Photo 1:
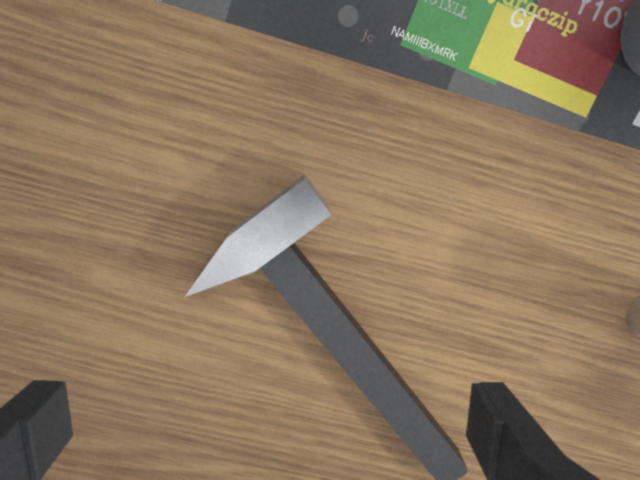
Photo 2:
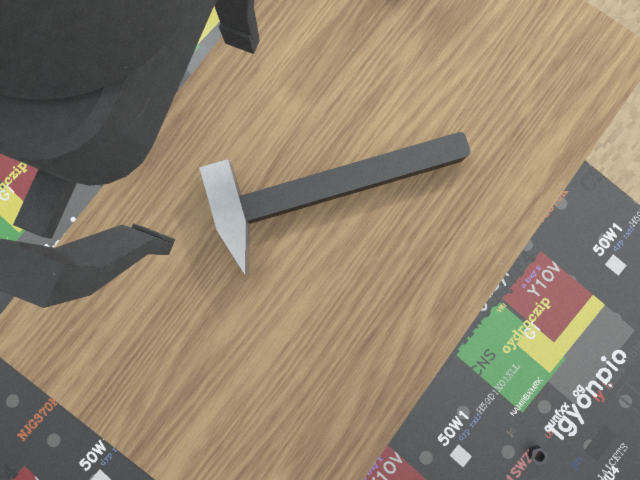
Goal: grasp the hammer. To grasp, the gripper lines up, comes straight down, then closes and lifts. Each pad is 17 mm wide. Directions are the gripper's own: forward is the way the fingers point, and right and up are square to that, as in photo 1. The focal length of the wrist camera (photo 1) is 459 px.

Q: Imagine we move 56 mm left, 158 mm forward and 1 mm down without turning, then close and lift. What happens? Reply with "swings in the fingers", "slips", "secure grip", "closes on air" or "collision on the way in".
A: collision on the way in

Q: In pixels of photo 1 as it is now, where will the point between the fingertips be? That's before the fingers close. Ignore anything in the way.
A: (200, 249)

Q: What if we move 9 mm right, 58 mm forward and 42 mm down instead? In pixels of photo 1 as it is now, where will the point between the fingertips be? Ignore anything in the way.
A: (305, 411)

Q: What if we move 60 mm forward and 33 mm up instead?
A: (283, 237)
